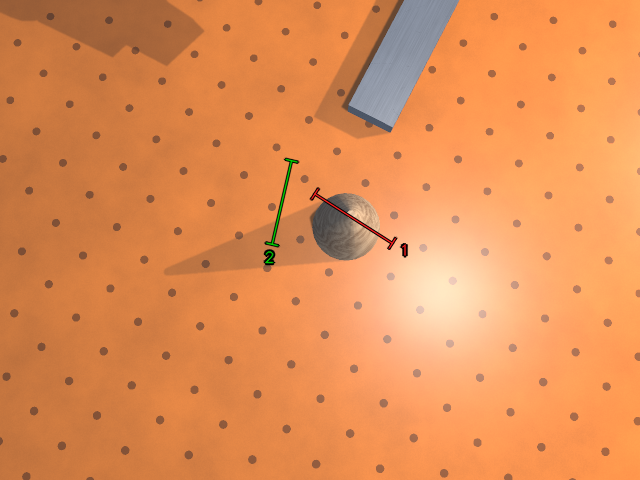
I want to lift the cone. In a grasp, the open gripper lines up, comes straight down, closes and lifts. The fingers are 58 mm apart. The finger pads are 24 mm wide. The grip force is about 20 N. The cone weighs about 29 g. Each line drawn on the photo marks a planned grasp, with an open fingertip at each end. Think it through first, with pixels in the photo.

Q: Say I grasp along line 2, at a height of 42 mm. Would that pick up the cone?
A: Open fingertips: [272, 244] and [291, 160]
Way in: clear.
Between the pads: nothing. They close 24 mm to the side of it.
Answer: No.
